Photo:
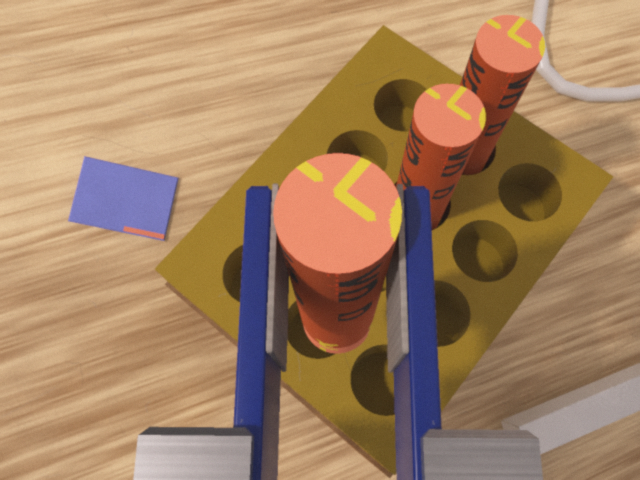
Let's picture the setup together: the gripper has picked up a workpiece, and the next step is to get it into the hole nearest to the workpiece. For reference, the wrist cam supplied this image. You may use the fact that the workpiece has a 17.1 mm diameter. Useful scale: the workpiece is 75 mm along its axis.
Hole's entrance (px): (318, 324)
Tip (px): (337, 318)
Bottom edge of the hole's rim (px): (317, 358)
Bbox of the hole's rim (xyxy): [284, 291, 351, 358]
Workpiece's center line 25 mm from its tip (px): (337, 296)
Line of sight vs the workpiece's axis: 10.9°
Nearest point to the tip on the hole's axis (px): (314, 299)
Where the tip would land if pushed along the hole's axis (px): (337, 341)

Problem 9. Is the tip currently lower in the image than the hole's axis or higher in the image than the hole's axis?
Lower

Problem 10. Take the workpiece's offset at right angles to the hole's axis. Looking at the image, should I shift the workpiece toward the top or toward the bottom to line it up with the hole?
Shift it toward the top of the image.

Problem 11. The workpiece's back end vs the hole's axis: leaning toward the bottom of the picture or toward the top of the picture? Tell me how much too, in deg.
Up, 0.1°

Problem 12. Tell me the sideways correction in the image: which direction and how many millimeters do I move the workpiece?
Left, 5.8 mm

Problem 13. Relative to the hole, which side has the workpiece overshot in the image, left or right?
Right
